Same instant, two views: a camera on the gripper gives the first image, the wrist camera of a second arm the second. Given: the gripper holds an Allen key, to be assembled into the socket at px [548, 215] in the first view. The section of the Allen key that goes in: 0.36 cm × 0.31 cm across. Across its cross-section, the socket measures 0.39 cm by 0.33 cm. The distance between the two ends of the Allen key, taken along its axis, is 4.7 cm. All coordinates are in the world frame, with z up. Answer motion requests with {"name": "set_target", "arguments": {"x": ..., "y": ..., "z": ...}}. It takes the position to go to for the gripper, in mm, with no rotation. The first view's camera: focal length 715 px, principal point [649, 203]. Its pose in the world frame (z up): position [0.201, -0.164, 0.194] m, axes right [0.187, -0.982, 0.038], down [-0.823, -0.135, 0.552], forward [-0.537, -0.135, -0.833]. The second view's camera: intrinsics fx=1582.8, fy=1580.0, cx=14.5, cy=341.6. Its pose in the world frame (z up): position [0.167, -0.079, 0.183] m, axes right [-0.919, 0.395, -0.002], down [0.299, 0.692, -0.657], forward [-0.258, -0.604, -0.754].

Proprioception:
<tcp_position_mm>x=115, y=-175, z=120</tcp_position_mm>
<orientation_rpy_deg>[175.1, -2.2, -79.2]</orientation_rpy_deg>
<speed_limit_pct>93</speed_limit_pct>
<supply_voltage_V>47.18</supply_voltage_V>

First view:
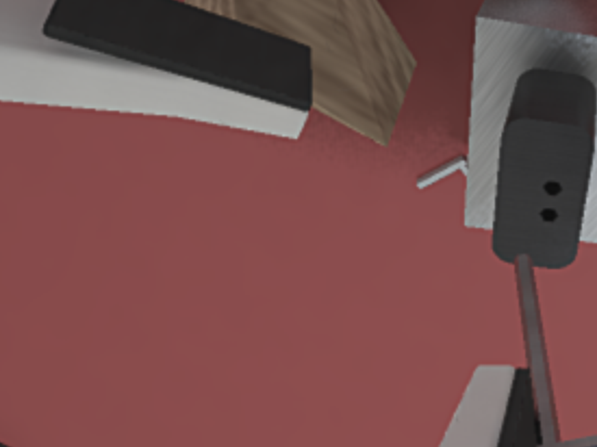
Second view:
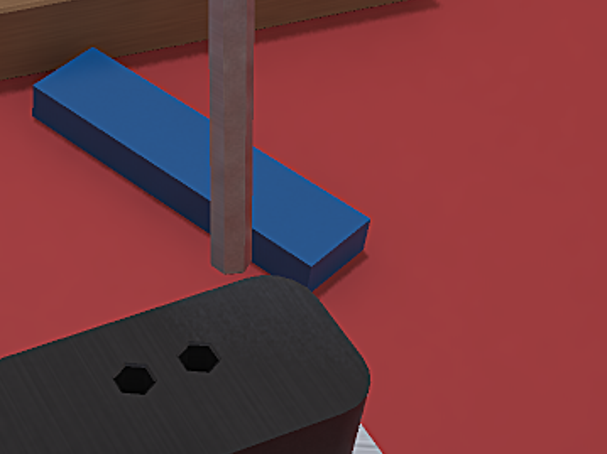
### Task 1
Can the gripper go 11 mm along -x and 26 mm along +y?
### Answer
{"name": "set_target", "arguments": {"x": 104, "y": -149, "z": 120}}
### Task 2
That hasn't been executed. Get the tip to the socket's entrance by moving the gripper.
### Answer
{"name": "set_target", "arguments": {"x": 115, "y": -179, "z": 103}}
